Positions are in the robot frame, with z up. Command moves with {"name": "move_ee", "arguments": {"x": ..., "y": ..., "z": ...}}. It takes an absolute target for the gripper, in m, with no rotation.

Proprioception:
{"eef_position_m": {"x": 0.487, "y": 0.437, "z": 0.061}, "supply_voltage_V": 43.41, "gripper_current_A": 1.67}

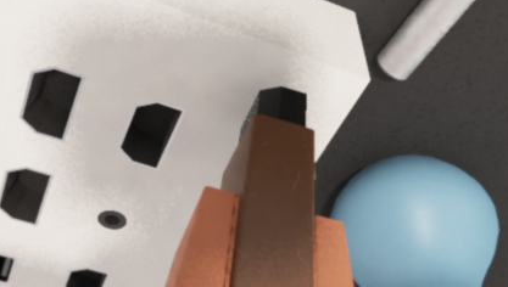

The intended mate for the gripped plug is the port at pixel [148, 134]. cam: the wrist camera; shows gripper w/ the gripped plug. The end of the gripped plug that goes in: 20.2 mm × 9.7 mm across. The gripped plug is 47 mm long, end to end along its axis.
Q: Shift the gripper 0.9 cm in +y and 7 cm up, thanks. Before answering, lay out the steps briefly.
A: Now at {"x": 0.487, "y": 0.437, "z": 0.061}
Move by {"x": 0.000, "y": 0.009, "z": 0.070}
x: 0.487 + 0.000 = 0.487
y: 0.437 + 0.009 = 0.446
z: 0.061 + 0.070 = 0.131
Final answer: {"name": "move_ee", "arguments": {"x": 0.487, "y": 0.446, "z": 0.131}}
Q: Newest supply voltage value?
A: 43.41 V
